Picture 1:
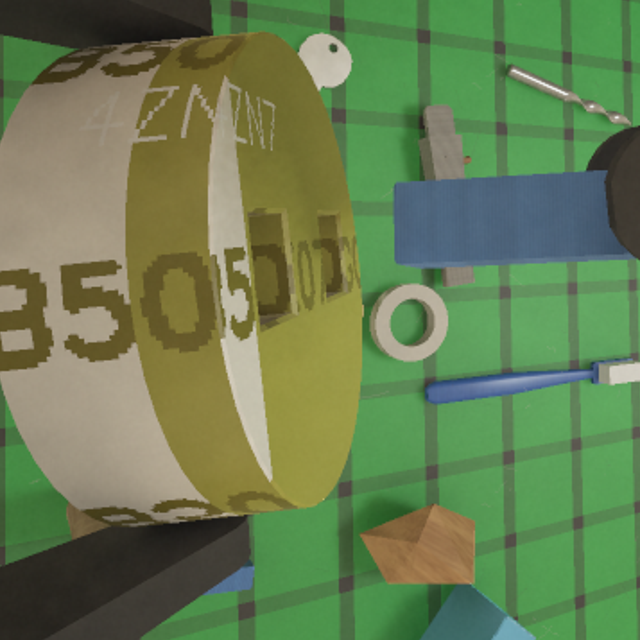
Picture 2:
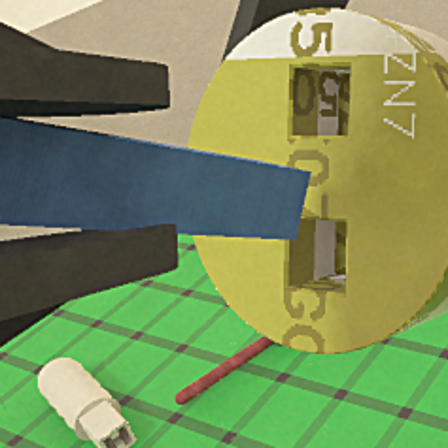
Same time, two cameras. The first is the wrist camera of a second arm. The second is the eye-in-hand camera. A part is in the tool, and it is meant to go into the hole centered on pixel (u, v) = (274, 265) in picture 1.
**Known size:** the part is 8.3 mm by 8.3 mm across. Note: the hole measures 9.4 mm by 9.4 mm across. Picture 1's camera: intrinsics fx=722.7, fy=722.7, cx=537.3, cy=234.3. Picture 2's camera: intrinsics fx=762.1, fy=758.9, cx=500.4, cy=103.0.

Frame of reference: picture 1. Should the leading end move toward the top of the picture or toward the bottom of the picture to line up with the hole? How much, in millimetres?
Down, 2.4 mm
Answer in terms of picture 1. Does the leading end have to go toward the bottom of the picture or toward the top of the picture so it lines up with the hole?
Down
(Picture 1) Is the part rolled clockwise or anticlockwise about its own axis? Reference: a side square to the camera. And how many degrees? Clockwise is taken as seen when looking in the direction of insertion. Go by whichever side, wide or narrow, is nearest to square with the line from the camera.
Clockwise, 7.1 degrees
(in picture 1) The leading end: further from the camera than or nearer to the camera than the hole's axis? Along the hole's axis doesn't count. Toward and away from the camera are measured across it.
Further
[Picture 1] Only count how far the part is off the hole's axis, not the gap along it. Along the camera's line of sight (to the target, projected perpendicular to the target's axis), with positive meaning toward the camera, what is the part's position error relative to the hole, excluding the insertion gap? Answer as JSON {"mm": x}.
{"mm": -12.6}
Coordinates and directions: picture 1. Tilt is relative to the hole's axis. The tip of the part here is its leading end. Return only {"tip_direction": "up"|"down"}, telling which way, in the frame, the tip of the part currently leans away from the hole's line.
{"tip_direction": "up"}
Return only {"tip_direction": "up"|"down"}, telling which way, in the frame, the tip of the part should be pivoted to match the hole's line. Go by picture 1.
{"tip_direction": "down"}
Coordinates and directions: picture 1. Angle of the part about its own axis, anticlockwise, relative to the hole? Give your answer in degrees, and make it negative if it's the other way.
-7.5
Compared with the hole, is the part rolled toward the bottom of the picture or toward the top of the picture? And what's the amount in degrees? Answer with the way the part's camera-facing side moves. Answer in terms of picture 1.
Up, 7.5 degrees
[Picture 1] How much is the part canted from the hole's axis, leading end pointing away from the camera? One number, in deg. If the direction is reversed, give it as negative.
8.7
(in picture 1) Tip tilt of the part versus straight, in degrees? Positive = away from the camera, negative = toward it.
+8.7°
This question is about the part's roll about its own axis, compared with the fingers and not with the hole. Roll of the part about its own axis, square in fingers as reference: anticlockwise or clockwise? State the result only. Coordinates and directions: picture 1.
Clockwise
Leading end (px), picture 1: (405, 227)
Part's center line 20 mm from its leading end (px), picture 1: (593, 218)
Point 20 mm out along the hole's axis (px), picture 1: (500, 242)
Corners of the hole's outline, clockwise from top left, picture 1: (249, 212), (285, 213), (296, 312), (261, 326)
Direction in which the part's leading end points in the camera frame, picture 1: [-0.99, 0.05, 0.12]
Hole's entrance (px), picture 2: (318, 100)
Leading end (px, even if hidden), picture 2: (280, 199)
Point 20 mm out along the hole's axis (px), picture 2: (206, 92)
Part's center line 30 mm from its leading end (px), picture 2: (40, 171)
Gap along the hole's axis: 9.9 mm
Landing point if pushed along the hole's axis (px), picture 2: (330, 194)
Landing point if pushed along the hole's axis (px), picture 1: (311, 237)
